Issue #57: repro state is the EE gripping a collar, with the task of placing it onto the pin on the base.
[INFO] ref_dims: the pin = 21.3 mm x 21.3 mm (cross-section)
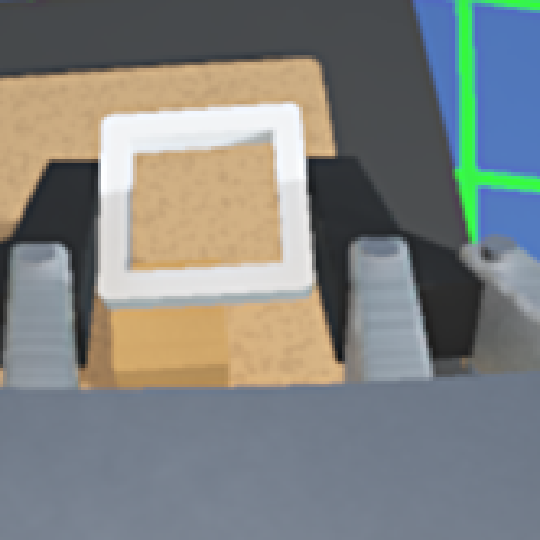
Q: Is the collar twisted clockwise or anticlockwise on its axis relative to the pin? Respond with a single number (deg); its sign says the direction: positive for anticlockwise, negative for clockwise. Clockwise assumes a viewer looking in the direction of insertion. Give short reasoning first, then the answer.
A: Across its lower end, its midline runs from x=105, y=217 to x=305, y=205
Matched to the pin, that would run from x=105, y=221 to x=305, y=201
So it's rolled about 3° clockwise
Answer: -3
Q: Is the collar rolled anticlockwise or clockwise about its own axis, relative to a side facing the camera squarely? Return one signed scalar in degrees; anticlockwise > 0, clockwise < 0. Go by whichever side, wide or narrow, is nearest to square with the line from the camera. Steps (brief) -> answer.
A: Across its lower end, its midline runs from x=105, y=217 to x=305, y=205
Square to the camera, that would run from x=106, y=230 to x=303, y=193
So it's rolled about 8° clockwise
Answer: -8
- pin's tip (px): x=167, y=313
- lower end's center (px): x=205, y=211
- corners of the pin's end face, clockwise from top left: x=109, y=265, x=220, y=258, x=229, y=363, x=113, y=371
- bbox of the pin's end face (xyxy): [109, 258, 229, 371]
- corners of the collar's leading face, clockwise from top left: x=107, y=132, x=298, y=119, x=313, y=299, x=103, y=311
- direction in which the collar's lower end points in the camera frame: [0.06, 0.49, 0.87]
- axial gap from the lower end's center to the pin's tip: 39.7 mm
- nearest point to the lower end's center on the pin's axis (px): x=155, y=216
